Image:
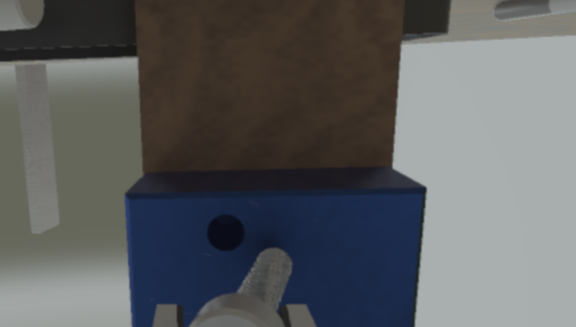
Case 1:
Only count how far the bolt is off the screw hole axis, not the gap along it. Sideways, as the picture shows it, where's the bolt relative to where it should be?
Too far right
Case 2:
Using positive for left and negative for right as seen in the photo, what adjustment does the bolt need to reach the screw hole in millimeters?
+13.6 mm
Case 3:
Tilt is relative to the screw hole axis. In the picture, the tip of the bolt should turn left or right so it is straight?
left
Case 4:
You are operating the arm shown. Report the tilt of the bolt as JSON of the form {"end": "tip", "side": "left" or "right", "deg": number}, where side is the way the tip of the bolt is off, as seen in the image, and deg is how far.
{"end": "tip", "side": "right", "deg": 10}
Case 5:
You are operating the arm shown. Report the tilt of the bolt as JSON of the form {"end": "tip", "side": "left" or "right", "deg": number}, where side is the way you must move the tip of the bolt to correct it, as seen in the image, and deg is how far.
{"end": "tip", "side": "left", "deg": 10}
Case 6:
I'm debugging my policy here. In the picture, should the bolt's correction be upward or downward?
Upward
